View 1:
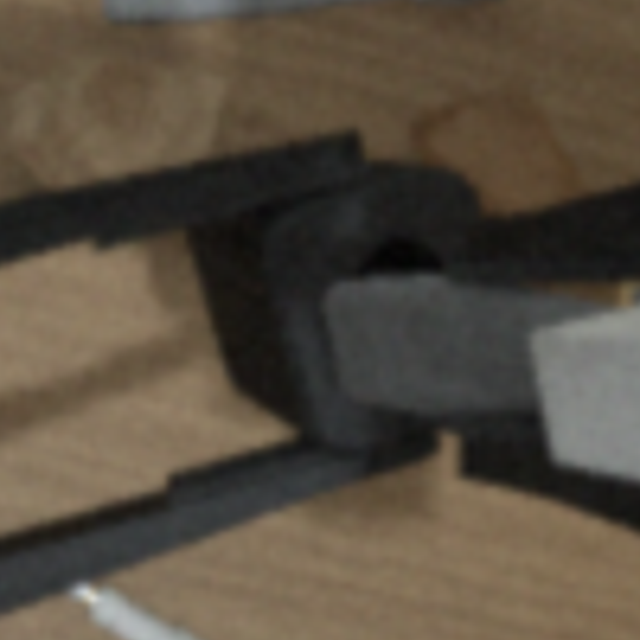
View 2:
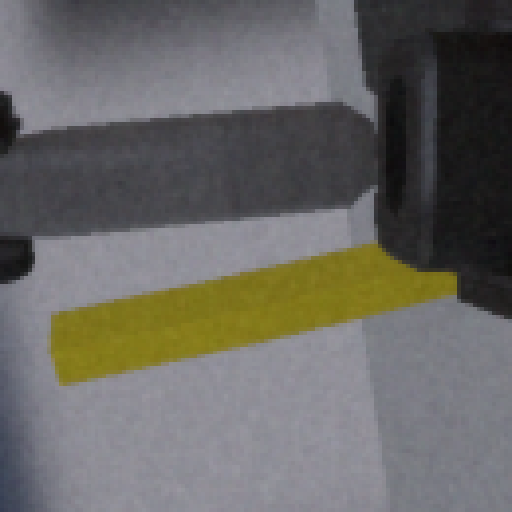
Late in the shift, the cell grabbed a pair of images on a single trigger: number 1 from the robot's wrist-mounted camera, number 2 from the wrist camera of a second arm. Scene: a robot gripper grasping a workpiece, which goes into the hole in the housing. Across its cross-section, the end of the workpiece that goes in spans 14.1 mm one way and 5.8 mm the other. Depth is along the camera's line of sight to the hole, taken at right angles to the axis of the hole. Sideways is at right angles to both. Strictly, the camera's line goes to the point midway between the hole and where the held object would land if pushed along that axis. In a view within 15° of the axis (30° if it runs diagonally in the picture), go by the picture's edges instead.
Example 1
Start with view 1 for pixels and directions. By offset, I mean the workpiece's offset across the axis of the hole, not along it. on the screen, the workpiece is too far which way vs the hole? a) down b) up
a
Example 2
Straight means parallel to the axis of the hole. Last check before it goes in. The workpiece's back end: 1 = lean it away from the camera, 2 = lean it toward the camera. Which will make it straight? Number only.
1
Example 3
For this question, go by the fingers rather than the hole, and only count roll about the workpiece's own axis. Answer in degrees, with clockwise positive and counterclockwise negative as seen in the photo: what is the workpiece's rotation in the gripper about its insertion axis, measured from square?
-14°
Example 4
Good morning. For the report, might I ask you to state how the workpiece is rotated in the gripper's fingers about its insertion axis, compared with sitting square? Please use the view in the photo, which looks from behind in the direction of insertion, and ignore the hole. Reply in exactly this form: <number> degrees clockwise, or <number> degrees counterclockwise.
14 degrees counterclockwise
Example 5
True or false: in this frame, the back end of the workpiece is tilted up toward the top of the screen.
True
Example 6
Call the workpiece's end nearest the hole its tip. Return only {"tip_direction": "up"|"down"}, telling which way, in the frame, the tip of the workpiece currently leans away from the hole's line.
{"tip_direction": "down"}
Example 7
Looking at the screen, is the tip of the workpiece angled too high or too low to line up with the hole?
Too low
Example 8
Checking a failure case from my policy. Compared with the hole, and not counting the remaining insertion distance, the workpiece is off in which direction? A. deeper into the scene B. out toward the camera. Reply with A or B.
B
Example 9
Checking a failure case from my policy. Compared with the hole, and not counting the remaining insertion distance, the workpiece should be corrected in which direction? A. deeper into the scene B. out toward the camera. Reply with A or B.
A
